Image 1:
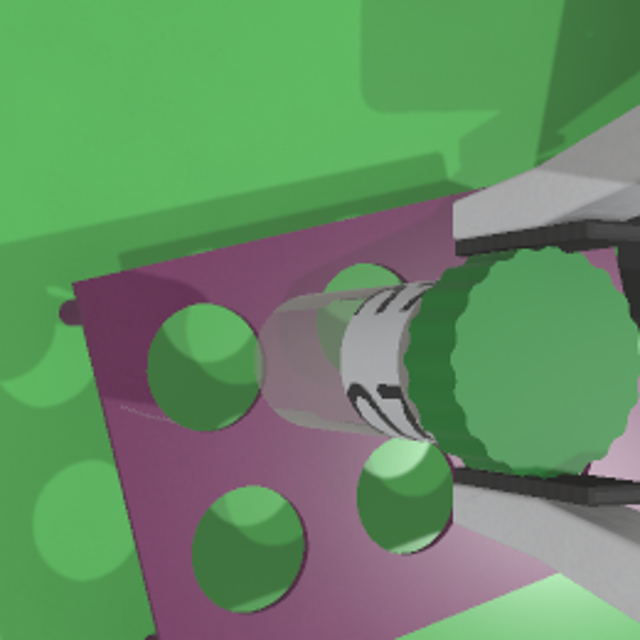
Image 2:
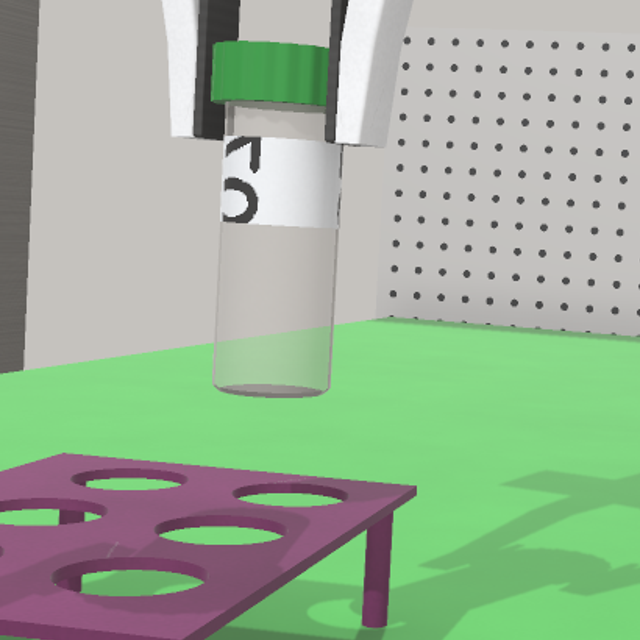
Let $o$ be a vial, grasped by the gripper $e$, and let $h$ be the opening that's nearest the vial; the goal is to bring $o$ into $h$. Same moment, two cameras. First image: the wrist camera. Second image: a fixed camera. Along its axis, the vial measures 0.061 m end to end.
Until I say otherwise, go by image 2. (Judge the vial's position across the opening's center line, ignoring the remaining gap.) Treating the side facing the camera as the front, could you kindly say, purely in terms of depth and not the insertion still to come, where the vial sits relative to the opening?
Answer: In front of it
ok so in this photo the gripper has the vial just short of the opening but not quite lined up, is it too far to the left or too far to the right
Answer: too far to the left
